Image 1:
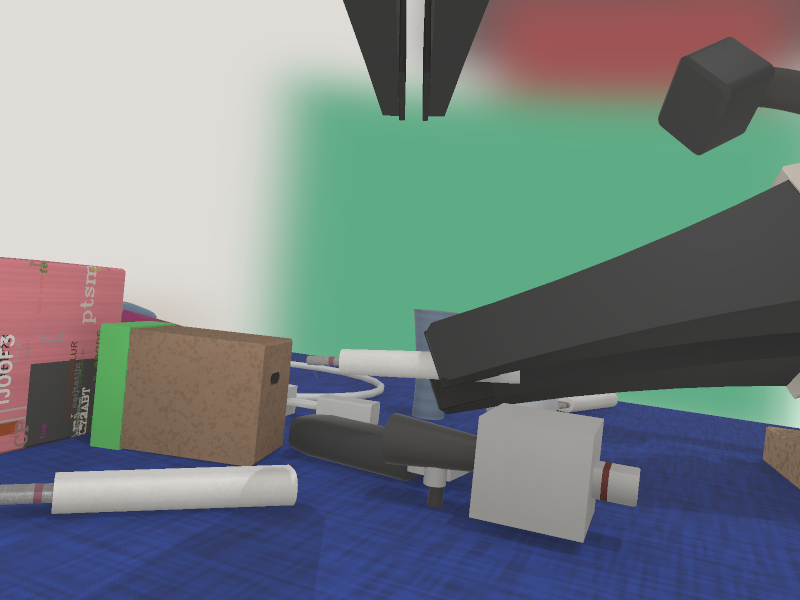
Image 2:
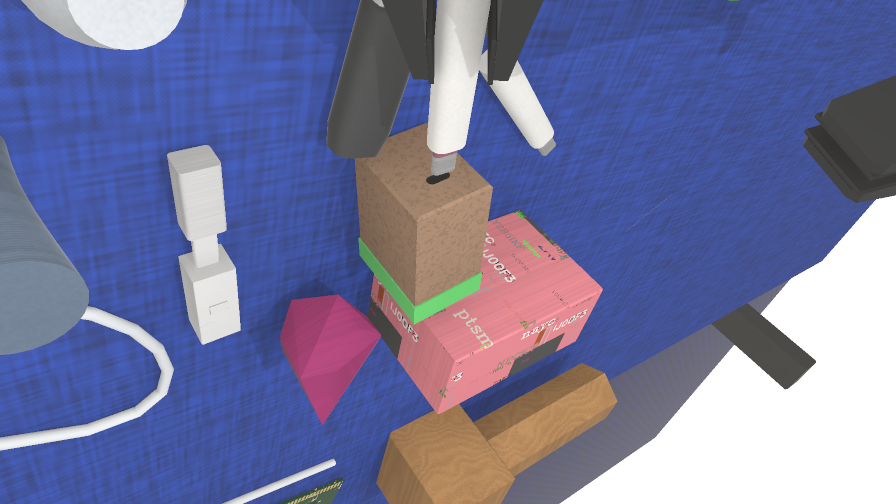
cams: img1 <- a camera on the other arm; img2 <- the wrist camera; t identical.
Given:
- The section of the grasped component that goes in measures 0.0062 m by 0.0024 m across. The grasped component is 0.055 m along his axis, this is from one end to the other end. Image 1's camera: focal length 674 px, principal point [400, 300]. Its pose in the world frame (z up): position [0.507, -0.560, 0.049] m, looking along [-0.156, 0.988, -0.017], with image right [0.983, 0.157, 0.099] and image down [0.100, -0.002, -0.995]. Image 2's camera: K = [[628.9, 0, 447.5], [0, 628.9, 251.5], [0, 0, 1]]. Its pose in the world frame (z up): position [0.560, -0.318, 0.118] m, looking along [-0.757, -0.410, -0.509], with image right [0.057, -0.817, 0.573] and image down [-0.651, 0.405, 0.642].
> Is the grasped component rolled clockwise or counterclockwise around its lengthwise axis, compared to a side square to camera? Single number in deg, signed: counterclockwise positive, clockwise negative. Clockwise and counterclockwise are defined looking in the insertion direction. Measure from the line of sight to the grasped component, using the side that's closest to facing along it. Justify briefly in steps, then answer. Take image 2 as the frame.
Across its tip, its midline runs from [431, 173] to [453, 166]
Square to the camera, that would run from [430, 168] to [455, 171]
So it's rolled about 32° counterclockwise
So: +32
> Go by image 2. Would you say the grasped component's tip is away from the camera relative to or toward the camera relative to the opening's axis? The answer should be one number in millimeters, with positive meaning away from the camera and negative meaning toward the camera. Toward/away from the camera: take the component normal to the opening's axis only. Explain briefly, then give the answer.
Image 2: tip at [442, 170], opening at [438, 177]
Image 1: tip at [309, 360], opening at [274, 378]
Let g be the gap along the axis, d the offset away from image 2's camera, and s the offset to the right in image 2
s ≈ 1.0 mm
In image 2 it looks 1.9 mm out along the axis: 0.74 g + 0.68 d = 1.9
In image 1 it looks 8.3 mm out along the axis: 0.95 g - 0.15 d - 0.28 s = 8.3
Solving: g = 8.1 mm, d = -6.0 mm
So: -6.0
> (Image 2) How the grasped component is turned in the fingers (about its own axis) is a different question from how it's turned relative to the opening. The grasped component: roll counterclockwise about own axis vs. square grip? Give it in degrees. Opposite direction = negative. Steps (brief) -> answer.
Across its tip, its midline runs from [431, 173] to [453, 166]
Square in the fingers, that would run from [430, 169] to [455, 171]
So it's rolled about 29° counterclockwise
So: +29
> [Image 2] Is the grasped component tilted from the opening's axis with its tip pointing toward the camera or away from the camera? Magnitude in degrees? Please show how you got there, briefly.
If it were straight, the grasped component would be seen about 48° from end-on
It's seen about 45° from end-on
Its rear end leans 48 - 45 = 3° toward the camera, so its tip points away from the camera
So: away, 3°
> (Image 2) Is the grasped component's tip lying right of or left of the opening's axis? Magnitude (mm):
right, 1.0 mm
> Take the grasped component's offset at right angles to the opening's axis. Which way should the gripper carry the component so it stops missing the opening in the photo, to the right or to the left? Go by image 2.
It should carry it to the left.
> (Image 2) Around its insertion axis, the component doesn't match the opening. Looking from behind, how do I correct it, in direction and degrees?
Counter-clockwise by 7°
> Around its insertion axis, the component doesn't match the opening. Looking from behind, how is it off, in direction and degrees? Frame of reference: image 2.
Clockwise by 7°
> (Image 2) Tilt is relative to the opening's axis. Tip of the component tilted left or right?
Left
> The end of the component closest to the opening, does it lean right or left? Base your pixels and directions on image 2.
It leans left.
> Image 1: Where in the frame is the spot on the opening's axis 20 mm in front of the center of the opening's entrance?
[348, 387]
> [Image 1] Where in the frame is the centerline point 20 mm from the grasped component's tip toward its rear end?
[383, 363]
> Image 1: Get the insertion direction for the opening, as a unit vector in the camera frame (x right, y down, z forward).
[-0.98, -0.10, 0.16]
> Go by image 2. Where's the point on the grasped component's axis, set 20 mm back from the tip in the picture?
[450, 105]
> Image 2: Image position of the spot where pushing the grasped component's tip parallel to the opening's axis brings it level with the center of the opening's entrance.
[441, 194]
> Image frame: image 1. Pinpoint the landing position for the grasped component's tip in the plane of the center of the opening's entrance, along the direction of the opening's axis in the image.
[280, 356]
